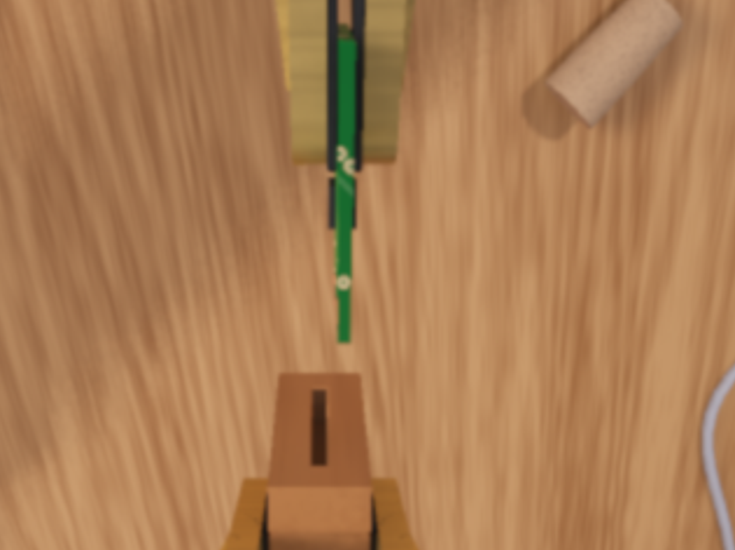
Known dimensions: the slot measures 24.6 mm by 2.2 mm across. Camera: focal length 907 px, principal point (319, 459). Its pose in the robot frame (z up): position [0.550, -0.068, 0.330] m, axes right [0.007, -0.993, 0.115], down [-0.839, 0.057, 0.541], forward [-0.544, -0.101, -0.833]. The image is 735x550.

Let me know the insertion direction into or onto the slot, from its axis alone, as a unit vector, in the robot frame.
[-1.00, 0.00, 0.06]
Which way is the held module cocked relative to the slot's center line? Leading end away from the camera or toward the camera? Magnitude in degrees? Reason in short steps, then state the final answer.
If it were straight, the held module would be seen about 70° from end-on
It's seen about 70° from end-on
Its back end leans 70 - 70 = 0°
So: 0°
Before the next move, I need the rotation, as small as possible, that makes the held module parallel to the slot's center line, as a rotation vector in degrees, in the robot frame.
[0, 0, 0]
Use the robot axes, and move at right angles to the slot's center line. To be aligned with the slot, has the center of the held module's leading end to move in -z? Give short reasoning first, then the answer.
Move right ≈ -2.9 mm, along [0.01, -0.99, 0.13]
Move away from the camera ≈ 5.5 mm, along [-0.06, -0.13, -0.99]
z: -2.9 × 0.13 + 5.5 × -0.99 = -5.8 mm
So: Yes
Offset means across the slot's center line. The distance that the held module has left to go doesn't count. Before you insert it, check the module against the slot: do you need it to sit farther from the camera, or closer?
Farther
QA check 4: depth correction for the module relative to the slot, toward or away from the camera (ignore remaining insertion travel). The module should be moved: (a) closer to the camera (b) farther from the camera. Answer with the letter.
b
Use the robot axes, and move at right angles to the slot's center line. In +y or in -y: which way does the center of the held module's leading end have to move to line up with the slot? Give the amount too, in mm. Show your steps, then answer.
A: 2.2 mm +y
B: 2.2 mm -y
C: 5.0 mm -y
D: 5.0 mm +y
Move right ≈ -2.9 mm, along [0.01, -0.99, 0.13]
Move away from the camera ≈ 5.5 mm, along [-0.06, -0.13, -0.99]
y: -2.9 × -0.99 + 5.5 × -0.13 = 2.2 mm
So: A
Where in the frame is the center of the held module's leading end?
(341, 309)
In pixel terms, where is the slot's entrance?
(319, 423)
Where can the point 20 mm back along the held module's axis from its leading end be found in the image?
(343, 148)
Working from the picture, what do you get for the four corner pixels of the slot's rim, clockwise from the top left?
(312, 387), (326, 387), (328, 465), (311, 465)
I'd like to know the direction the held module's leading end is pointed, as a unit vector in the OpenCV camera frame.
[0.00, 0.87, 0.49]
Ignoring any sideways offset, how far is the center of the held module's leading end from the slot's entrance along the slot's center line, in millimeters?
19.4 mm
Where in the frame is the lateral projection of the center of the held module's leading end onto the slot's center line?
(319, 294)
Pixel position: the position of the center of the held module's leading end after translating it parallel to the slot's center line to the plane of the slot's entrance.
(340, 441)
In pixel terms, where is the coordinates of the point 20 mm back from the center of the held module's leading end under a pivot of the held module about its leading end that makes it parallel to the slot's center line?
(343, 148)
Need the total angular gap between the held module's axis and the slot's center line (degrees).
0
